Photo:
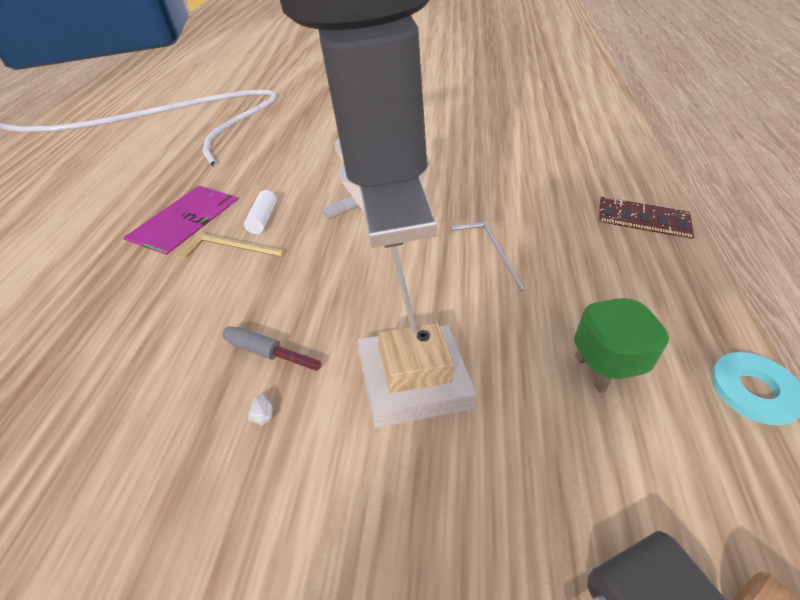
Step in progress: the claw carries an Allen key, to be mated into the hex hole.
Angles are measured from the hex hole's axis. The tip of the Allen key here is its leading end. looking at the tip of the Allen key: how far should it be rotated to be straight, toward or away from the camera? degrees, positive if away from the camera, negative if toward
+10°
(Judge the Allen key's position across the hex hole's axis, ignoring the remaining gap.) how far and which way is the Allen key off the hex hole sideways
4.8 mm left
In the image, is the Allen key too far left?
Yes
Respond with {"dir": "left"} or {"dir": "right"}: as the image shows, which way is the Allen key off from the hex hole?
{"dir": "left"}
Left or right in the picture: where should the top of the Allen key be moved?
Right
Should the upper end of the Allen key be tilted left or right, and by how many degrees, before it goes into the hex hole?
Right, 14 degrees
